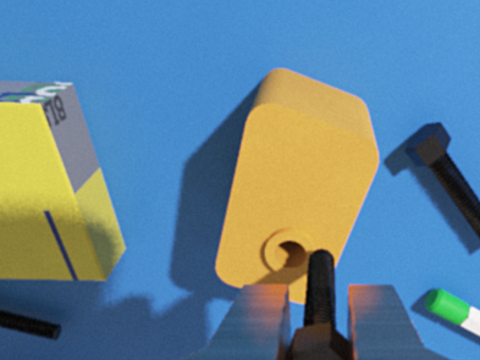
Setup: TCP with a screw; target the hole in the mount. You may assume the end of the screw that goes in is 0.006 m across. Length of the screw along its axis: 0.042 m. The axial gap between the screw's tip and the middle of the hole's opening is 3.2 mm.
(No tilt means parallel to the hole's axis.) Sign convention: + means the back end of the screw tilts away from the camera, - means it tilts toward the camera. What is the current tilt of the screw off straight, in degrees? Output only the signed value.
-9
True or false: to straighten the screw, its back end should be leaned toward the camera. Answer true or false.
false
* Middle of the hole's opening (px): x=290, y=254
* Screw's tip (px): x=321, y=260
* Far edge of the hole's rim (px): x=290, y=268
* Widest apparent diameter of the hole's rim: 32 px
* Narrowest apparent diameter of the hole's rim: 27 px
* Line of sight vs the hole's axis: 32°
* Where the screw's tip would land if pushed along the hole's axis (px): x=321, y=252
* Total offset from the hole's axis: 7.2 mm
